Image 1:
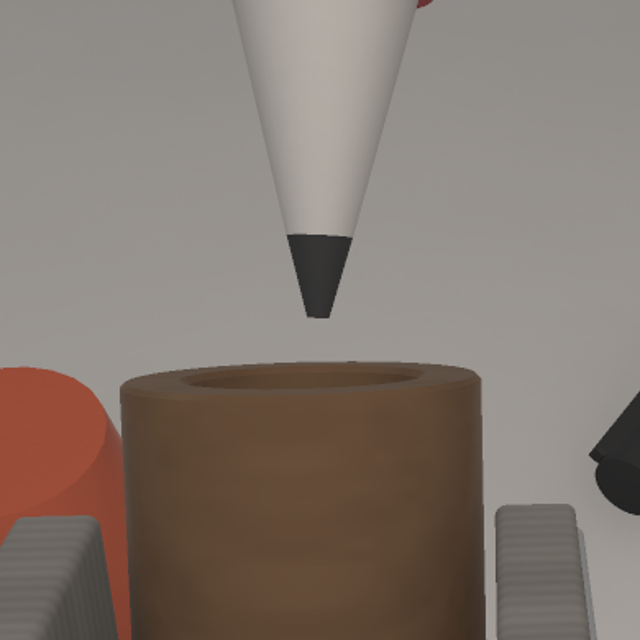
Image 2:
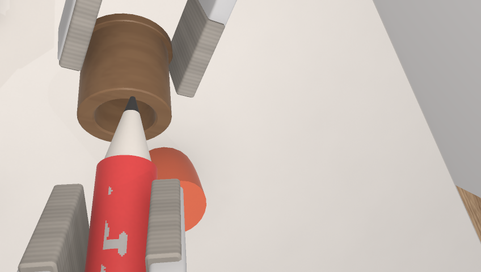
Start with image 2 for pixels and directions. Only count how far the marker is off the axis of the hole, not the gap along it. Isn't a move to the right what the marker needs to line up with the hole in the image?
No

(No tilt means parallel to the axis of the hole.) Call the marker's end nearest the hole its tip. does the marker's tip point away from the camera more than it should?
no

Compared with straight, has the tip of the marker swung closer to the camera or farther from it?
closer

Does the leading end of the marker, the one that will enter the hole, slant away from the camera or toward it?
toward

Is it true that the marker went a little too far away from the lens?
No

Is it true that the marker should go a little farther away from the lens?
Yes

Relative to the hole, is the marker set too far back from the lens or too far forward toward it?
Too far forward toward the lens, 16.5 mm.

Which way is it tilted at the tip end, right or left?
right
